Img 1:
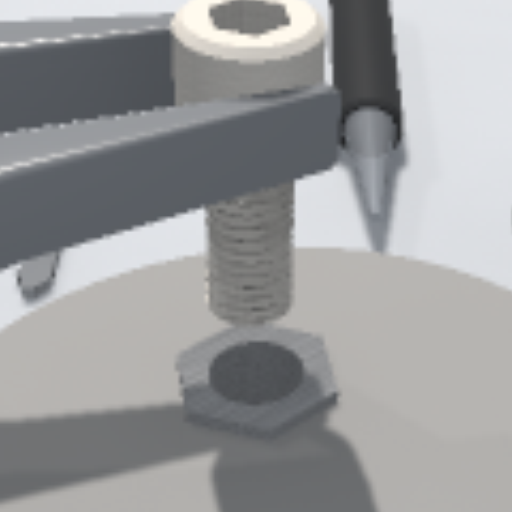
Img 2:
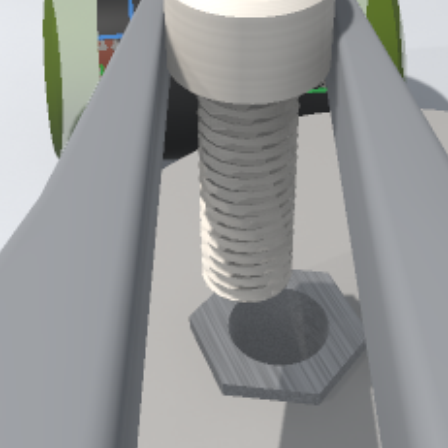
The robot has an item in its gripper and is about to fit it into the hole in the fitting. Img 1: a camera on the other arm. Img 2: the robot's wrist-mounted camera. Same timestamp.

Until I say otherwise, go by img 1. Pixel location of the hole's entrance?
(256, 372)
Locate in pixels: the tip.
(250, 302)
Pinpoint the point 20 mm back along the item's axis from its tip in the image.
(249, 182)
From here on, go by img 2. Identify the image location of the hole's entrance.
(278, 324)
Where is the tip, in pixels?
(246, 272)
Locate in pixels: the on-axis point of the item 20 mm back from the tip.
(247, 147)
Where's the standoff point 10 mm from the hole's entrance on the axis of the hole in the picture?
(279, 270)
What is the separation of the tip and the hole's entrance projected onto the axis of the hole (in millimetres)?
9.2
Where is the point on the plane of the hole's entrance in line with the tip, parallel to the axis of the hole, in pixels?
(246, 321)
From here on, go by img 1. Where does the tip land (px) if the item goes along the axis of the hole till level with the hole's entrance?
(252, 352)
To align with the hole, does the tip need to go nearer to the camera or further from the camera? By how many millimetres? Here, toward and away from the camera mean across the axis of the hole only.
4.3 mm nearer
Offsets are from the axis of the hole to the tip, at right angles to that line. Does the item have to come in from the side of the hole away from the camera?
Yes
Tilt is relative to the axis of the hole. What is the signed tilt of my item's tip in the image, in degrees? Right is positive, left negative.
-2°
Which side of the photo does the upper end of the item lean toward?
The right.
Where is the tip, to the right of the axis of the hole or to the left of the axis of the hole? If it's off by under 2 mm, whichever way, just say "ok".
ok
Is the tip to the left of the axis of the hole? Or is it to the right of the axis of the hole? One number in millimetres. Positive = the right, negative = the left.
-0.5
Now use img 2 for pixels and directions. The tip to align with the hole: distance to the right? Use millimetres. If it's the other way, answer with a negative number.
+4.3
